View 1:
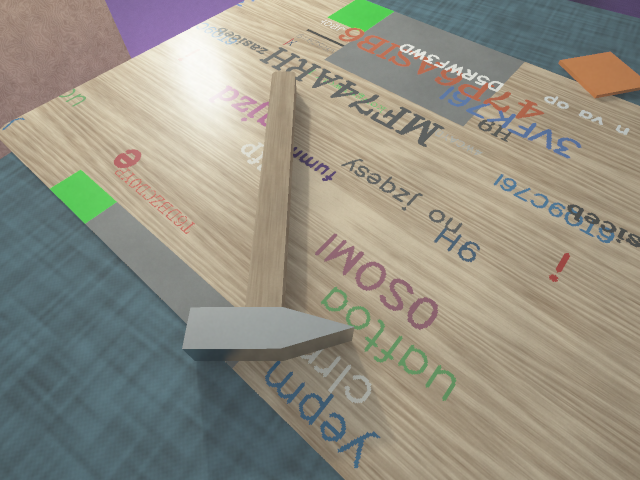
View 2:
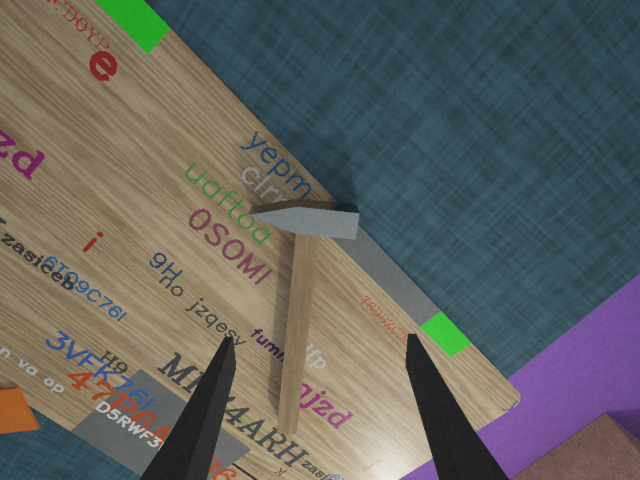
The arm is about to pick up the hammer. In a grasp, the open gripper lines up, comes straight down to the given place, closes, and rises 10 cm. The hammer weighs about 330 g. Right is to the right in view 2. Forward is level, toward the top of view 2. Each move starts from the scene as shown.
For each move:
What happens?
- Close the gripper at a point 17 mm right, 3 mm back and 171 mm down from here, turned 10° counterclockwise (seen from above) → A finger hits the hammer on the way in.
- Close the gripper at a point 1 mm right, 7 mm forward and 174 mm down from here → A finger hits the hammer on the way in.
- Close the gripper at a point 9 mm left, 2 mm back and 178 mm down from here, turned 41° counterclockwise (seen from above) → It's held firmly, and lifts cleanly.
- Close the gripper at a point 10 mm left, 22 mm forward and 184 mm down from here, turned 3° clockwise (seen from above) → The fingers miss it, and close on air.
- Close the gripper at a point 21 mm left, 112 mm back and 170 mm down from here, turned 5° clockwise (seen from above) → The fingers miss it, and close on air.
